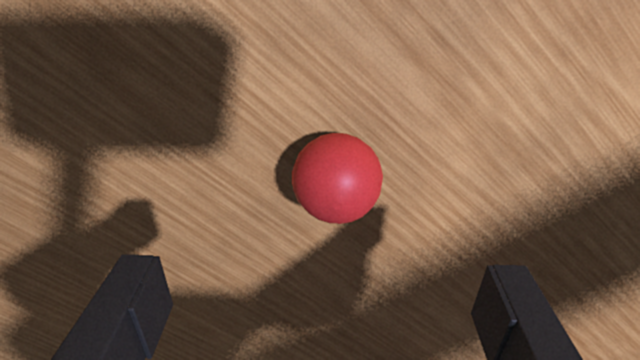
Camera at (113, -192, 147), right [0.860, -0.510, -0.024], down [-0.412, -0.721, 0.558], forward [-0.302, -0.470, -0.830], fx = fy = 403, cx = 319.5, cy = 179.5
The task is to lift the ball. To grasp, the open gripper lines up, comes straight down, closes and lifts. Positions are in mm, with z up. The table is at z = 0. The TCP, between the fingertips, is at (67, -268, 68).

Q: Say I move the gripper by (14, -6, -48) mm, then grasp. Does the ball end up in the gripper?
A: Yes.

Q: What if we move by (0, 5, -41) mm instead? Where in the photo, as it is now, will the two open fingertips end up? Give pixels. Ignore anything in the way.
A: (195, 186) and (439, 192)

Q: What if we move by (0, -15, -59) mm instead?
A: (238, 196) and (447, 202)

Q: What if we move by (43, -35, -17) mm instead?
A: (354, 262) and (626, 269)
